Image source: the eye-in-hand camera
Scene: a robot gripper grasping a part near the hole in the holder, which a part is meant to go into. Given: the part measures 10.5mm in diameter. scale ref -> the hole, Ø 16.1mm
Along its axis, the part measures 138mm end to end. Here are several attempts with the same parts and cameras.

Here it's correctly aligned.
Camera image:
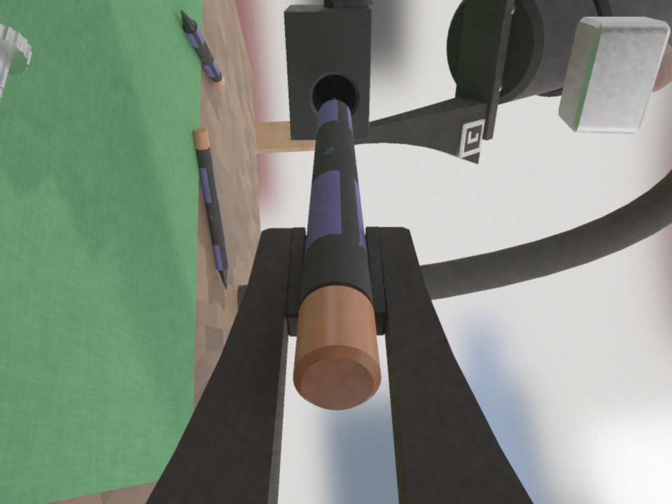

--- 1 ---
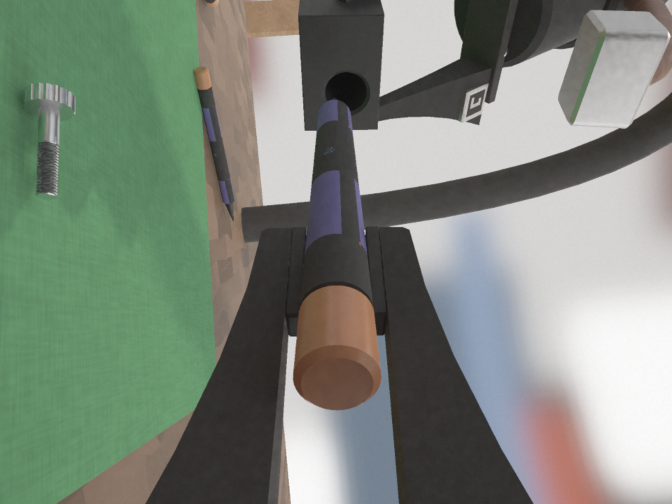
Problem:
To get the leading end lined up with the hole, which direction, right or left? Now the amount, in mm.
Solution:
right, 4.5 mm
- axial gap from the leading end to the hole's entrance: 10.9 mm

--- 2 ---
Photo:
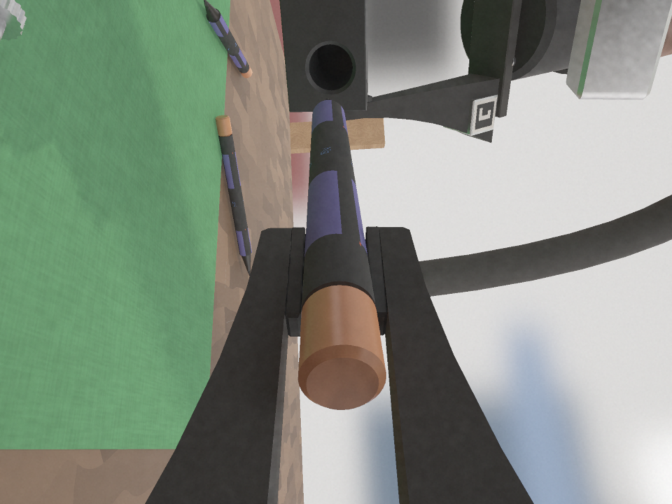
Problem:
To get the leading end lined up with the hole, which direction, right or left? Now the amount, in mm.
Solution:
right, 0.4 mm
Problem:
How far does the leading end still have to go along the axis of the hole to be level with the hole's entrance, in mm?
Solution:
Can't tell exactly from nearly end-on: roughly 0 to 16 mm. A look from the side would settle it.

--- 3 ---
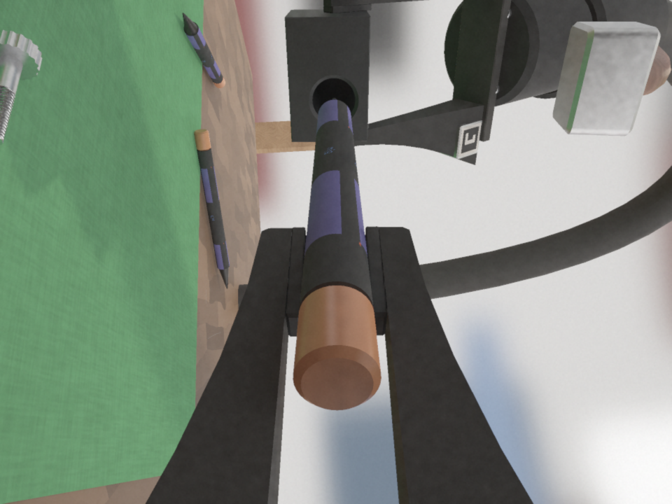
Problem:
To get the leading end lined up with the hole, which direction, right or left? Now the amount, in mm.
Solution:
left, 0.2 mm
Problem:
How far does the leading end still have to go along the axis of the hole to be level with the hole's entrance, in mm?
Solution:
Can't tell exactly from nearly end-on: roughly 0 to 14 mm. A look from the side would settle it.

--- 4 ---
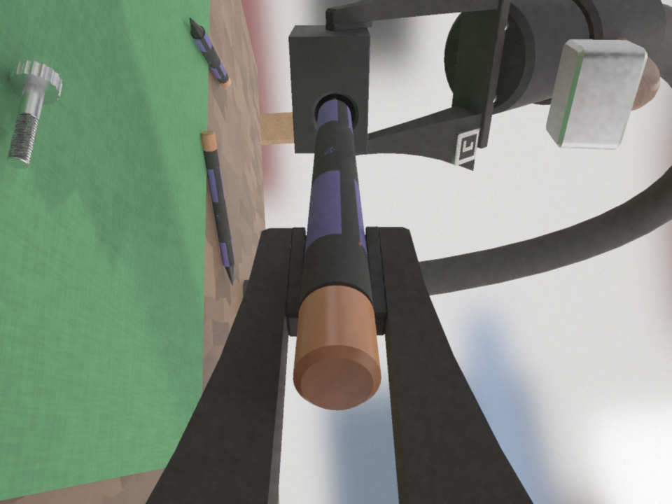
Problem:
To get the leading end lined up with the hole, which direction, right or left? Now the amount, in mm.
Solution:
right, 0.2 mm
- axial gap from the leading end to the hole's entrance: 11.7 mm

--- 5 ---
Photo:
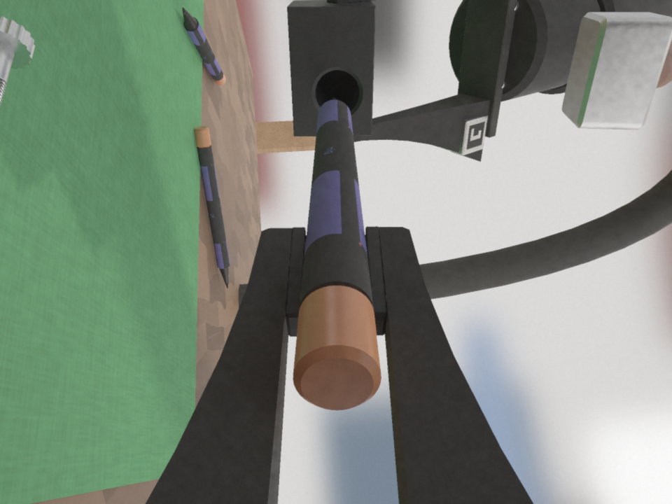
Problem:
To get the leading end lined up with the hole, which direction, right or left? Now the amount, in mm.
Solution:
right, 1.2 mm
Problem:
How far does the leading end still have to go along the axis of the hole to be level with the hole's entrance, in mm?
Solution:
Can't tell exactly from nearly end-on: roughly 0 to 9 mm. A look from the side would settle it.

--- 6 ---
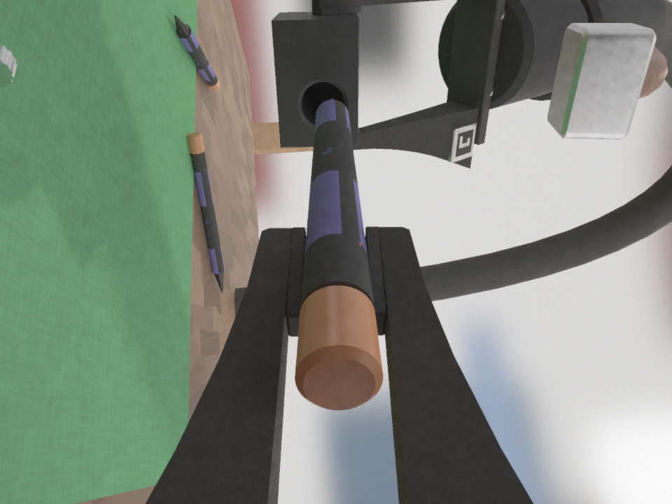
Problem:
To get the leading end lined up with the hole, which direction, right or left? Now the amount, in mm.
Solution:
left, 3.2 mm
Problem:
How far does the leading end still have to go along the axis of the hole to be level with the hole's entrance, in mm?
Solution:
Can't tell exactly from nearly end-on: roughly 0 to 9 mm. A look from the side would settle it.

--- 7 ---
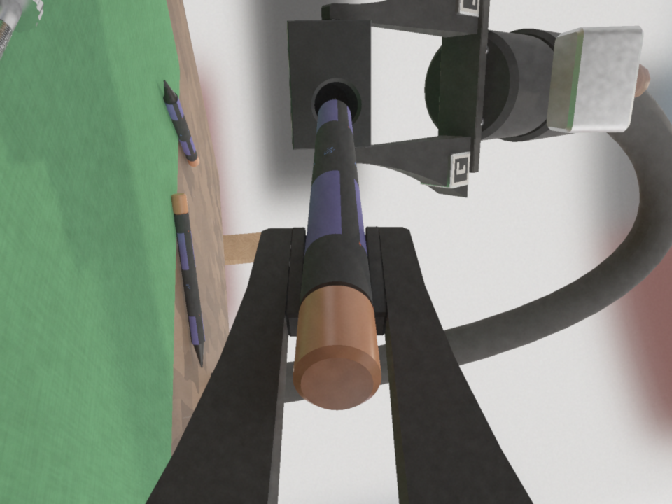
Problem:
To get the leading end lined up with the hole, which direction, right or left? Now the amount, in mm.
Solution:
right, 1.1 mm
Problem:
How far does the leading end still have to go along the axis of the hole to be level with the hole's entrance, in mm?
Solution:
Can't tell exactly from nearly end-on: roughly 0 to 10 mm. A look from the side would settle it.
